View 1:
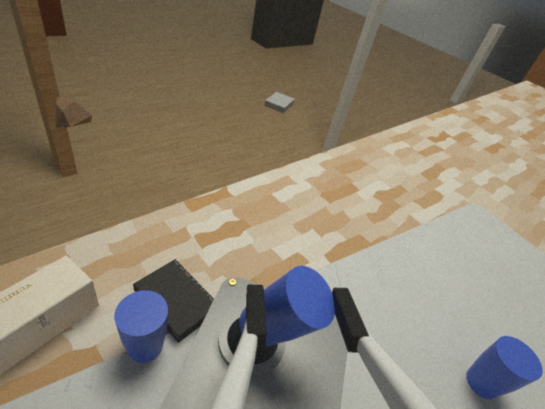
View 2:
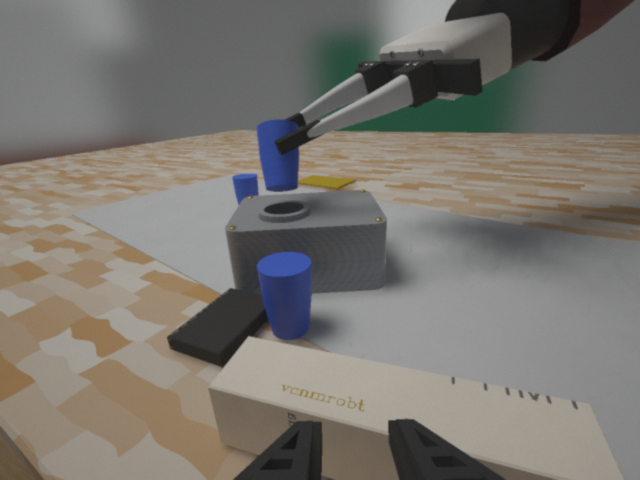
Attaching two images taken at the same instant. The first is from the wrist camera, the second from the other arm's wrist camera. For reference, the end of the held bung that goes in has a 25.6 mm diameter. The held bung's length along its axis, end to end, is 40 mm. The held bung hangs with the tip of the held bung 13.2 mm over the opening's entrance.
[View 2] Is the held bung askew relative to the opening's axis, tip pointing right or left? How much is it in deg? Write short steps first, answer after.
Tip at (282, 188)
30 mm back along its center line: (278, 142)
If it were straight, that would be at (277, 140)
The difference has a component of 0.9 px right
At about 1.6 px/mm, that's 0.9 / 1.6 = 0.6 mm
Its tail end leans asin(0.6 / 30) = 1° that way, so its tip points left
=> Left, 1°
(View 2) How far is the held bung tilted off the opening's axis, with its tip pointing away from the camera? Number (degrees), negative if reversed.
-27
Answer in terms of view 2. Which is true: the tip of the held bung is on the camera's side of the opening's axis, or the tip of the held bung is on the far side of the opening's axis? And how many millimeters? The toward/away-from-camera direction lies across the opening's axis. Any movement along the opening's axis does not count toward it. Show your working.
View 2: tip at (282, 188), opening at (283, 208)
View 1: tip at (257, 325), opening at (252, 338)
Let g be the gap along the axis, d the offset away from view 2's camera, and s the offset to the right in view 2
s ≈ 0.0 mm
In view 2 it looks 12.6 mm out along the axis: 0.95 g + 0.3 d = 12.6
In view 1 it looks 0.2 mm across the axis (right is positive): 1.0 d + 0.05 s = 0.2
Solving: g = 13.2 mm, d = 0.2 mm
=> Far side, 0.2 mm
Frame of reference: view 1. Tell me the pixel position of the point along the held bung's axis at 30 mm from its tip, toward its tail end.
(296, 303)
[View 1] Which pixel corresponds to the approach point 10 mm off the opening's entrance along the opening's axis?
(255, 328)
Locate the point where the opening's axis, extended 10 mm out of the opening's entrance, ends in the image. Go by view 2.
(282, 193)
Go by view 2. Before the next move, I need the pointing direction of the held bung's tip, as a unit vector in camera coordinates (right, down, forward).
[0.08, 0.99, -0.06]
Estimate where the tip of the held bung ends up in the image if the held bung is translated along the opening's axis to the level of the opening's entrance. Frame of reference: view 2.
(283, 207)
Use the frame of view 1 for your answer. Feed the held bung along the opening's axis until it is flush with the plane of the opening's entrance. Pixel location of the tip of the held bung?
(253, 338)
